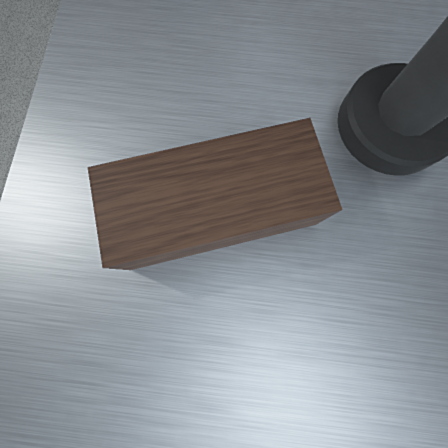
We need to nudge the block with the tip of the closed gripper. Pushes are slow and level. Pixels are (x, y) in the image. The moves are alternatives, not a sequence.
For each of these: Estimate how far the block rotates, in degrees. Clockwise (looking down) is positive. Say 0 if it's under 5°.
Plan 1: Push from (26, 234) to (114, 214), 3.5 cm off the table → 0
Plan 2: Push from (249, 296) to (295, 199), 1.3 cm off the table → -22
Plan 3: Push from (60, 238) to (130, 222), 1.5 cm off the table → 0
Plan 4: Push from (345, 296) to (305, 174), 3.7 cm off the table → -24
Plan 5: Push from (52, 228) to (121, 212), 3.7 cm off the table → 0
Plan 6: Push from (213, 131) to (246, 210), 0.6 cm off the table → 36
